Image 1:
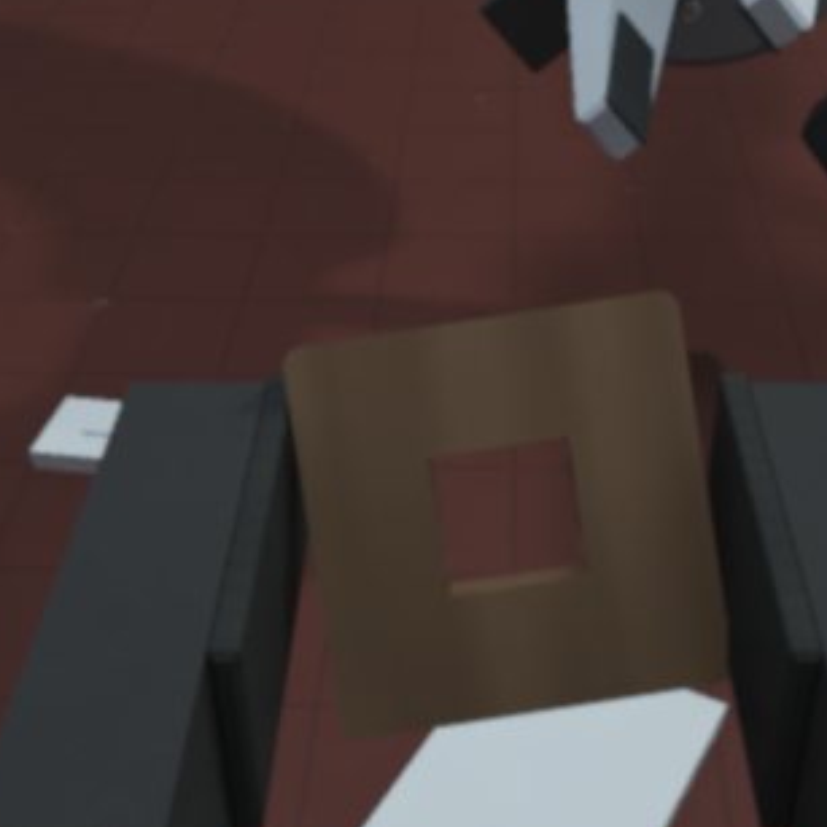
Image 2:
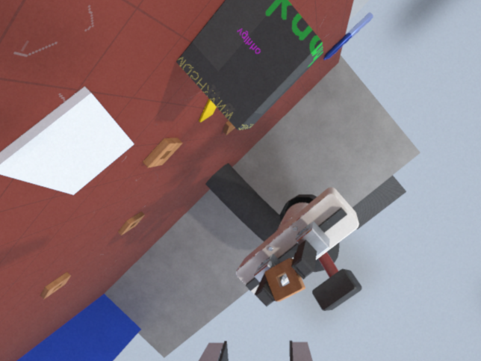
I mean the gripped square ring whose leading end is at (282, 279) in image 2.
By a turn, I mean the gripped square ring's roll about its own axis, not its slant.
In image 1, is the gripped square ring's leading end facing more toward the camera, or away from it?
away
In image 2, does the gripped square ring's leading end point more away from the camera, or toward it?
toward
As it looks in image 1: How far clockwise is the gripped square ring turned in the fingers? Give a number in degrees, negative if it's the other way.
-9
